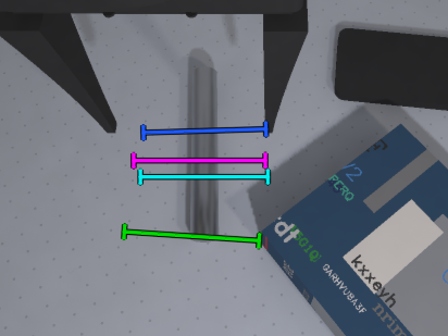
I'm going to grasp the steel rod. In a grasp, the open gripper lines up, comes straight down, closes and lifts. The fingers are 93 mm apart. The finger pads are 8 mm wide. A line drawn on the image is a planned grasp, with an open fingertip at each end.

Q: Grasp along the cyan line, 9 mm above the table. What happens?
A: It's held firmly, and lifts cleanly.
